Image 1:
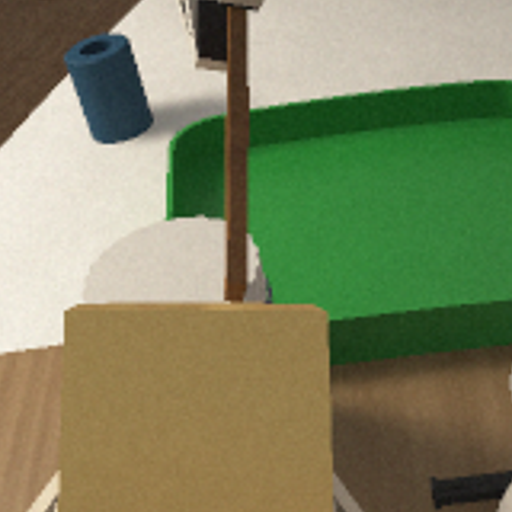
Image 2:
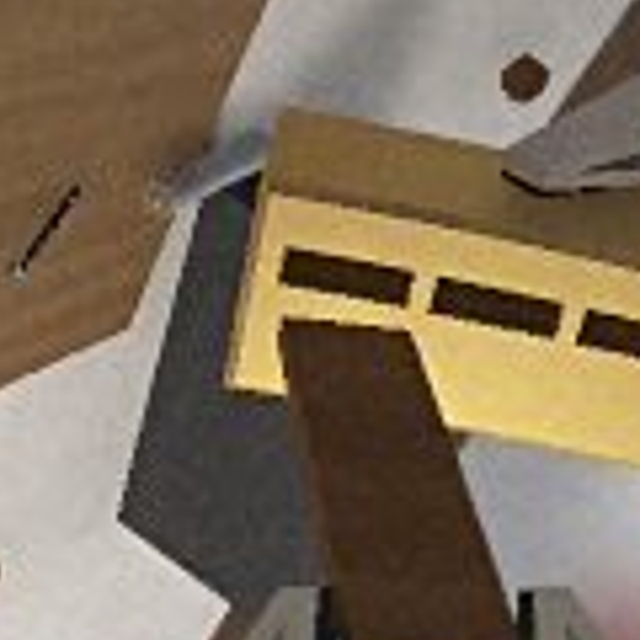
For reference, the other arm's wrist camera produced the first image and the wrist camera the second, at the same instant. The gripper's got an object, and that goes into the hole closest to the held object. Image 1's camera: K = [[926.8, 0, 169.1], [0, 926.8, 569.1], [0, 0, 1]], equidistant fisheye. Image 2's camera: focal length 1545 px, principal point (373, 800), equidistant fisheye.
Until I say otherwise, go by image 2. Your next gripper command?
Swing the object's rear end 10° to the left, pivoting on its tip. Move the object 3 mm away from the viewer. Then slide it straight in.
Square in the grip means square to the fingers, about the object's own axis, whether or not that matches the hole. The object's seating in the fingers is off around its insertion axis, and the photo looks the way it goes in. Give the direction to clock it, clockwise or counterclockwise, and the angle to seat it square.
counterclockwise, 13°
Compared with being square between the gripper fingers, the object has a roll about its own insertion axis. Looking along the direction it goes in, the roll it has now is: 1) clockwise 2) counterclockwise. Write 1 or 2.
1
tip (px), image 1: (235, 293)
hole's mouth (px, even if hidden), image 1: (221, 415)
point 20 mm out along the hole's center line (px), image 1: (220, 316)
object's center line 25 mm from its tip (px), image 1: (236, 174)
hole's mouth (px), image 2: (346, 277)
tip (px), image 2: (343, 335)
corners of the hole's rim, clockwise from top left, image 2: (285, 247), (414, 272), (406, 307), (279, 282)
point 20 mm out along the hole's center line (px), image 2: (339, 338)
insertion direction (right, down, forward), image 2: [0.03, -0.68, 0.73]
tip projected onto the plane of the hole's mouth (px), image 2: (351, 258)
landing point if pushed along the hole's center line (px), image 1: (237, 415)
